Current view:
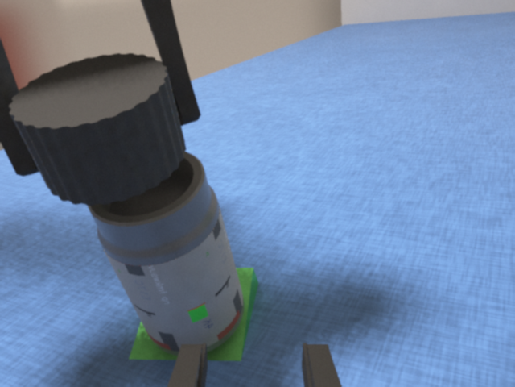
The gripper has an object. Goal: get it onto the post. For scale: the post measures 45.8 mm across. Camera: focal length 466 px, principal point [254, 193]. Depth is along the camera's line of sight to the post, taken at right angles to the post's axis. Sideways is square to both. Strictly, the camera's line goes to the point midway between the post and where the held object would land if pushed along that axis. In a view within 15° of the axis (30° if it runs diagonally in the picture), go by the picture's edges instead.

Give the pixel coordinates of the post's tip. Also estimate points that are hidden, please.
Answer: [145, 181]
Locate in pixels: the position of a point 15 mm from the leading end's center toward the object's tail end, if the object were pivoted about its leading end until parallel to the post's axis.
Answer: [102, 124]
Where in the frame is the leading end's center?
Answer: [117, 159]
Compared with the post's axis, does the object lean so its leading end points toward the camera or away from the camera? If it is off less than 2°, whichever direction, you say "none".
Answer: none
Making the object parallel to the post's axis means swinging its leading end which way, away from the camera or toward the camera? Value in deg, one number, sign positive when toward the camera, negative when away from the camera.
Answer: -0.2
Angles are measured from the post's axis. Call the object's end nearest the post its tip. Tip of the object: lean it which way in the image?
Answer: Right
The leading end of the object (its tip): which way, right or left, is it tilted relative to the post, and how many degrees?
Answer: Left, 2.0°
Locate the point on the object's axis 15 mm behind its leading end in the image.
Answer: [104, 124]
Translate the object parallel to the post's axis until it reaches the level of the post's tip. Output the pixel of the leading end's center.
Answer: [127, 184]
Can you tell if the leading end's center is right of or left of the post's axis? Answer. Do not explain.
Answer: left
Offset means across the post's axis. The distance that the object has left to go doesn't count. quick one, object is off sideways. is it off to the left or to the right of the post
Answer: to the left
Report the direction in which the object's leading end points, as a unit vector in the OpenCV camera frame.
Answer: [0.11, 0.77, 0.63]
